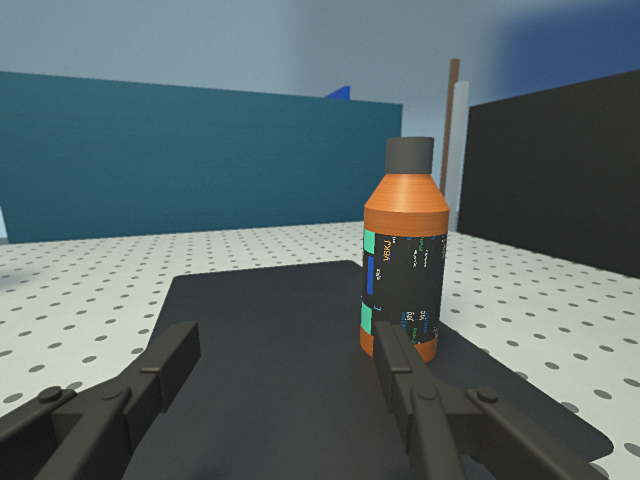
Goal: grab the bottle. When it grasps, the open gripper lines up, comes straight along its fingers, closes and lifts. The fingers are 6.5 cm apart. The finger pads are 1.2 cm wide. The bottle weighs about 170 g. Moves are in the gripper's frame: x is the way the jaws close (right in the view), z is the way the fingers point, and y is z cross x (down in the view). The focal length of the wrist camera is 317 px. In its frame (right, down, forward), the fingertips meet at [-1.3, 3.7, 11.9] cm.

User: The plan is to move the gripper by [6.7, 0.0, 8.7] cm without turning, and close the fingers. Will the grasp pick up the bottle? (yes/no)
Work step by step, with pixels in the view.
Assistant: Open fingertips: [354, 266] and [455, 266]
Their height above the table: 5.9 cm
Way in: clear.
The fingers overlap it by 2.0 cm from their tips.
Width at the pads: 4.9 cm
Once gripped, the pads press on it about 15° from head-on.
Weight: about 170 g
Center of mass: [402, 264]
The pads can hold that.
Answer: yes
